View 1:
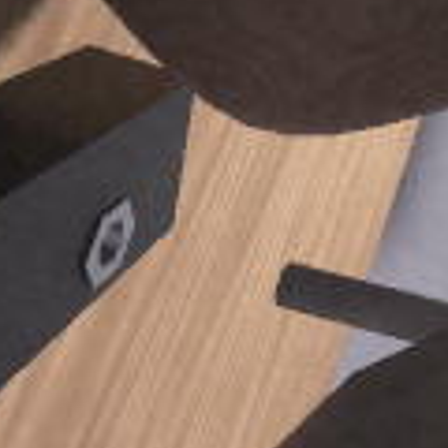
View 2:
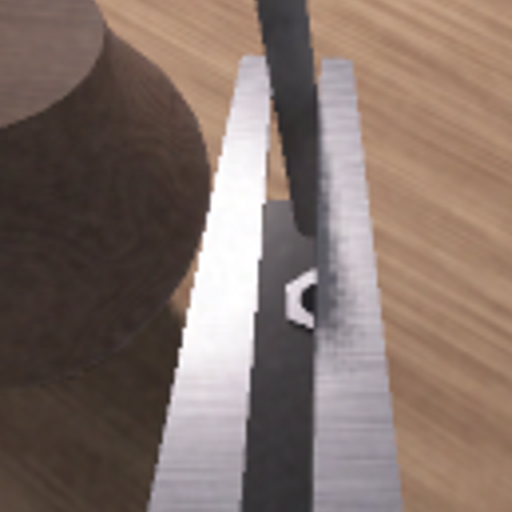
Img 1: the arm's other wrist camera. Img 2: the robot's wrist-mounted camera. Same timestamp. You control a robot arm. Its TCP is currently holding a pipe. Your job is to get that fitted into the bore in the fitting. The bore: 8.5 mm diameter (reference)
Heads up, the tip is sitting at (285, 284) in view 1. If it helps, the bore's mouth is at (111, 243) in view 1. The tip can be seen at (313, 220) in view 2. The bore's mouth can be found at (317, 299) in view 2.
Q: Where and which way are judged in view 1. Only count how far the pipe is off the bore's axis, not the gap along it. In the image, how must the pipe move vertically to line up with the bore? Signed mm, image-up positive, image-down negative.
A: -2.1 mm
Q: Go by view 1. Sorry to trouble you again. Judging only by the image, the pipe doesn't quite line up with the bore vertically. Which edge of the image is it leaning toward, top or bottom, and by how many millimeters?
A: Top, 2.1 mm
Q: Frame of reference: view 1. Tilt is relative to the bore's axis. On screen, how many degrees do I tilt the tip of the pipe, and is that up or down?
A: 2°, up
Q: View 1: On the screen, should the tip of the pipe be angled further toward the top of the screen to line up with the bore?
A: Yes
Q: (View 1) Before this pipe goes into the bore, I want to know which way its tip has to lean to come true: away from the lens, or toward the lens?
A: Toward the lens
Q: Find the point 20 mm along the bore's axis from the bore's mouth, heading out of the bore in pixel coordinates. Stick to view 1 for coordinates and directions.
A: (218, 276)
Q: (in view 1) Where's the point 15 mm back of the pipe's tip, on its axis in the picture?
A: (364, 305)
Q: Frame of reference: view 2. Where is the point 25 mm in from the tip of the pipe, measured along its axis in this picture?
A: (304, 161)
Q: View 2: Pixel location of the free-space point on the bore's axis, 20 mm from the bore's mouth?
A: (321, 252)
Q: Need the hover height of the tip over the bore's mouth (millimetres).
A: 31.9 mm
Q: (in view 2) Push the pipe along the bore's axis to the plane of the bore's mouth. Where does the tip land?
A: (307, 298)
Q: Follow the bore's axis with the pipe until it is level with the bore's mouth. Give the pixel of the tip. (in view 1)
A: (114, 231)
